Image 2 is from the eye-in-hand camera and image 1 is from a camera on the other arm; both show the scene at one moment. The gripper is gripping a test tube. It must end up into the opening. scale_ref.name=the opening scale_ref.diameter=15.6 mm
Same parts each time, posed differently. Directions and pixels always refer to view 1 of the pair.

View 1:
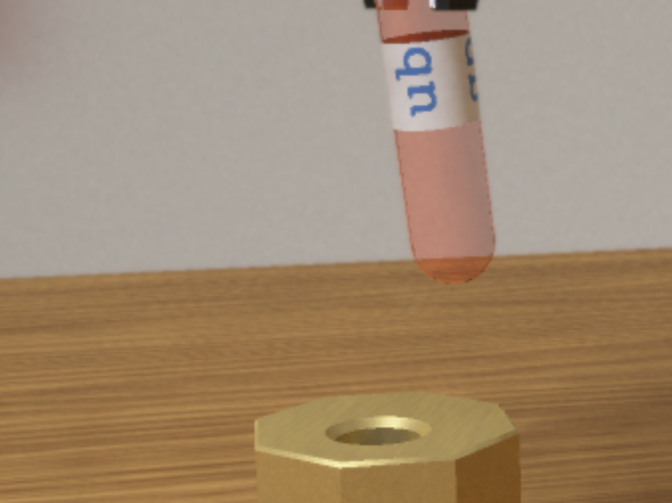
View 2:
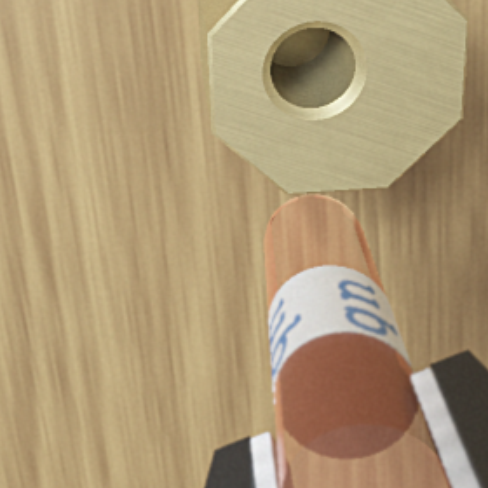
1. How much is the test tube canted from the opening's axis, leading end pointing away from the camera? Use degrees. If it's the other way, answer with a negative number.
6.2
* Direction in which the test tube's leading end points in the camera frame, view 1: [0.10, 0.92, 0.37]

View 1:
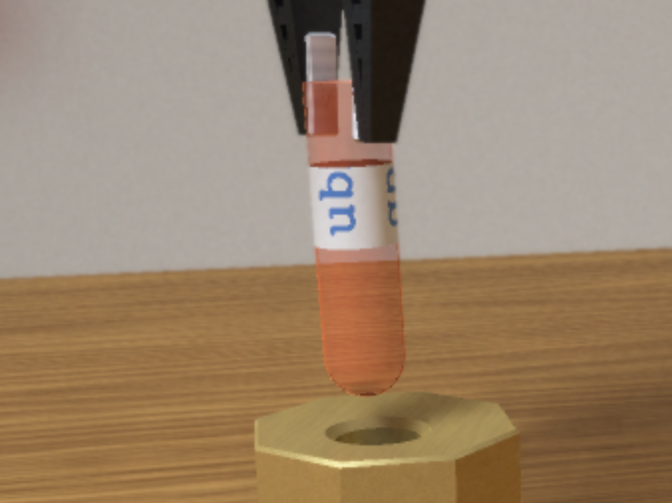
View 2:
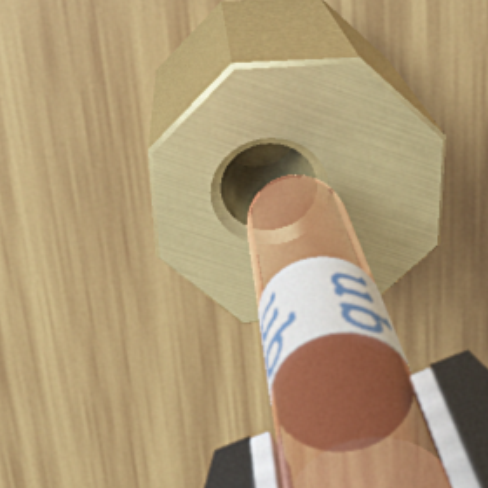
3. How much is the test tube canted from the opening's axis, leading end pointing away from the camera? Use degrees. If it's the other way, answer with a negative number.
0.3
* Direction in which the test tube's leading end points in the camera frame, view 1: [0.03, 0.96, 0.27]

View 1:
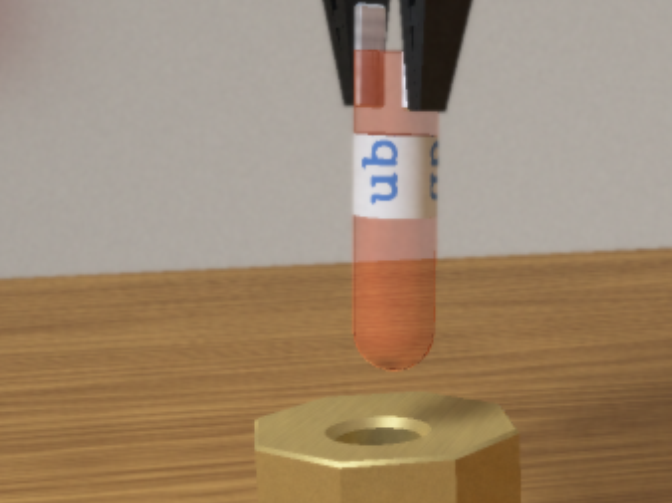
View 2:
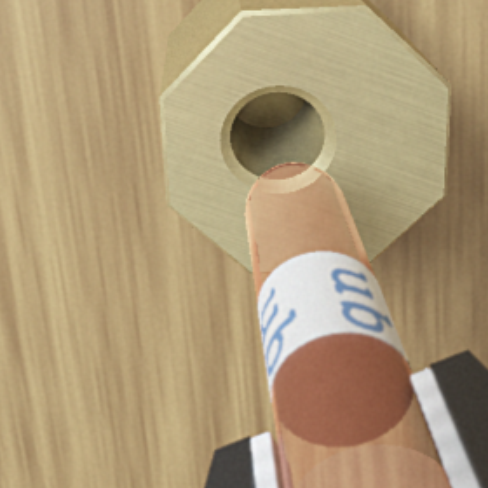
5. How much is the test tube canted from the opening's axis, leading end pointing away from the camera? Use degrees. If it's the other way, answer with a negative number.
-1.5
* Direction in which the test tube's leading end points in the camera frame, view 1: [-0.04, 0.97, 0.23]

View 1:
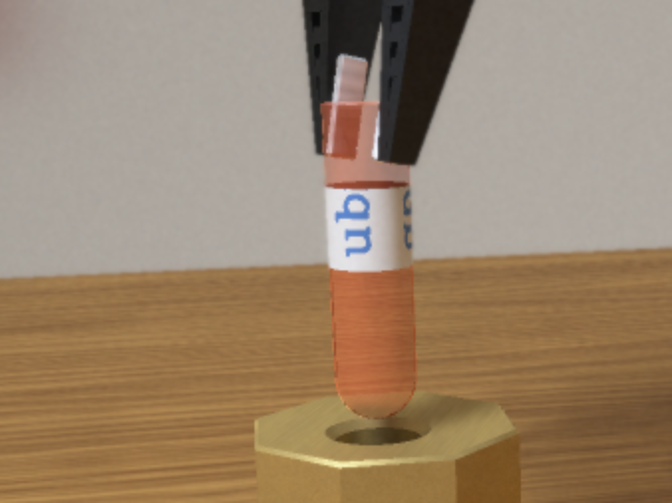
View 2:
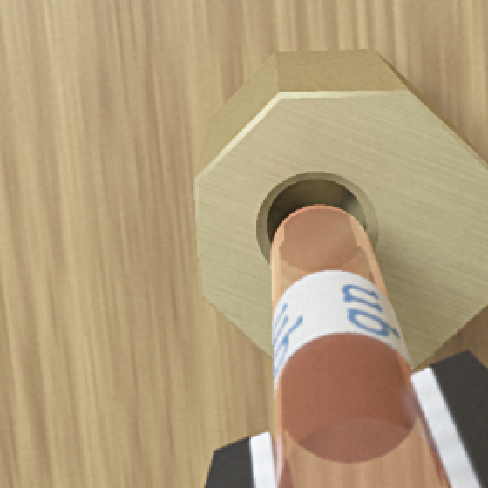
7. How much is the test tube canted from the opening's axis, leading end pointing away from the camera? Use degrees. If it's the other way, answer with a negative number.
0.0
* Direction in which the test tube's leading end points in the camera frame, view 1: [0.01, 0.96, 0.26]
